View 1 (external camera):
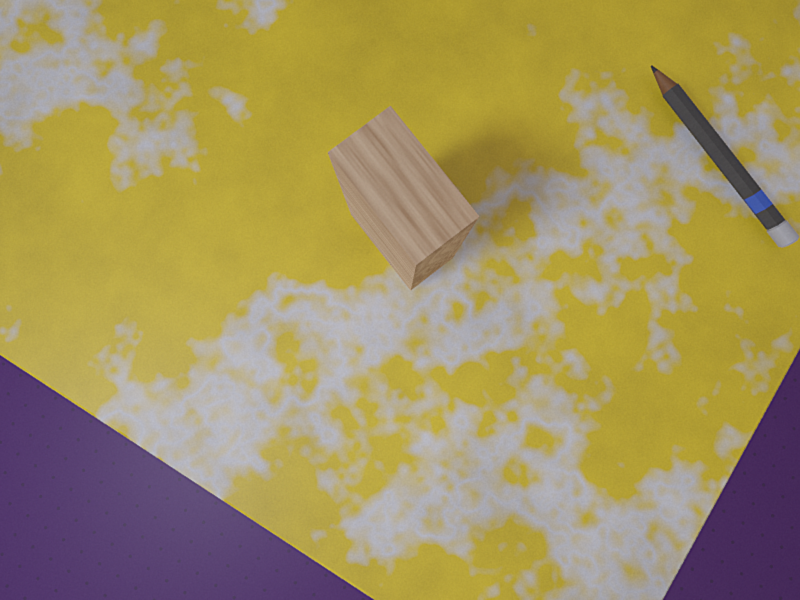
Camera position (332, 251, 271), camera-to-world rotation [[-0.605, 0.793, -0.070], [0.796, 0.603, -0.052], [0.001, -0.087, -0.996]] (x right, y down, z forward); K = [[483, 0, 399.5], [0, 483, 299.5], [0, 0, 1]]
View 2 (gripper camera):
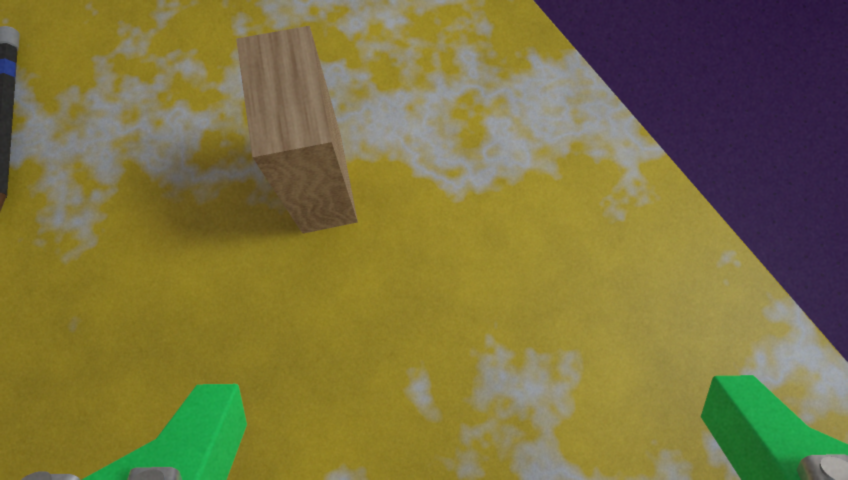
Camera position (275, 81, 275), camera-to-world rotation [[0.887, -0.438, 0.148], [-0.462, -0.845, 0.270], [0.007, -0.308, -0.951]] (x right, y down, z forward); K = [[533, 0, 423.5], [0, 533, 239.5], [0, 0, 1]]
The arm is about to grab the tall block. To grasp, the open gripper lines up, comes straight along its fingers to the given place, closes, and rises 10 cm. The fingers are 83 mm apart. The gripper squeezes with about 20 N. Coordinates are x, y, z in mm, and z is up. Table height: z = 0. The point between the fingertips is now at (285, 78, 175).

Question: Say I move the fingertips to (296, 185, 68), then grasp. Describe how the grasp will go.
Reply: It slips out as the fingers close.

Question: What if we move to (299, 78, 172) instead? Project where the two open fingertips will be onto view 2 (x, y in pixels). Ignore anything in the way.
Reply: (314, 371) and (756, 363)

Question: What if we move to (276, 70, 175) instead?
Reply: (211, 477) and (693, 468)

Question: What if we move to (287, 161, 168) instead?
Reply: (127, 73) and (483, 70)

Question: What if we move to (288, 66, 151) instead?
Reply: (310, 454) and (693, 447)

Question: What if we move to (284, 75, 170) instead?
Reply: (252, 423) and (699, 415)

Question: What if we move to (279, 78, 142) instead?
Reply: (261, 420) and (613, 414)
